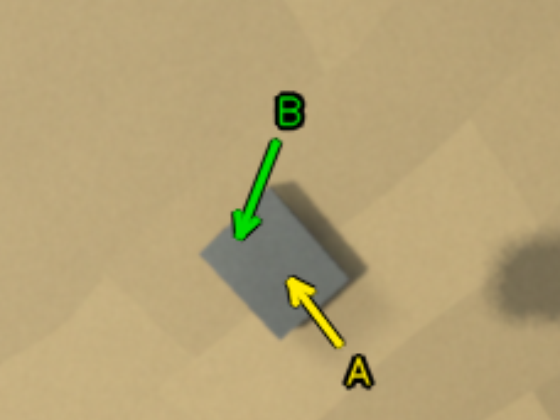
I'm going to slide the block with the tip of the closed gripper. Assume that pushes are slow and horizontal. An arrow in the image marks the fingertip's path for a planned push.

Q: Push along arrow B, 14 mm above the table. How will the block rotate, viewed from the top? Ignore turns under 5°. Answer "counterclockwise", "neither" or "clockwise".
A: counterclockwise
